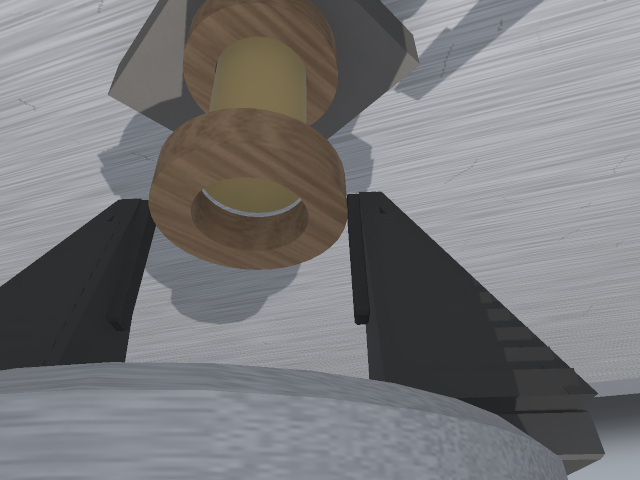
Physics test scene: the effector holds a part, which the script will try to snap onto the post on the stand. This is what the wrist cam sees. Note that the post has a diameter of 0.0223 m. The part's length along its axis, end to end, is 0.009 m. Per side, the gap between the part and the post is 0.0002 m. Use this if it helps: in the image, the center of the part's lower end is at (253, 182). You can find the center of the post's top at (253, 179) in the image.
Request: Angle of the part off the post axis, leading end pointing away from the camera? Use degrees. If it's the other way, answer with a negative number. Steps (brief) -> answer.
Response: If it were straight, the part would be seen about 49° from end-on
It's seen about 47° from end-on
Its rear end leans 49 - 47 = 2° towards the camera, so its leading end points away from the camera
Answer: 2

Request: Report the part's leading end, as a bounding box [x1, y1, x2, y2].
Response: [158, 107, 344, 236]

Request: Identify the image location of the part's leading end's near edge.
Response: (259, 107)

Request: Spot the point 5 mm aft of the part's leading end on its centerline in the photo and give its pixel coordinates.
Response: (251, 200)

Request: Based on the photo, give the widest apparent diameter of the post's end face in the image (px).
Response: 108 px

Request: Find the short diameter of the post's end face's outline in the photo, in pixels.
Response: 72 px

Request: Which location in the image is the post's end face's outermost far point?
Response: (250, 212)

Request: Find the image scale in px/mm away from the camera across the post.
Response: 3.2

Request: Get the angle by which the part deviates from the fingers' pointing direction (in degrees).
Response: 2 degrees

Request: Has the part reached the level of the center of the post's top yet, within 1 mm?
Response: yes

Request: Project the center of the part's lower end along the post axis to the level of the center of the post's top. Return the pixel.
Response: (253, 180)
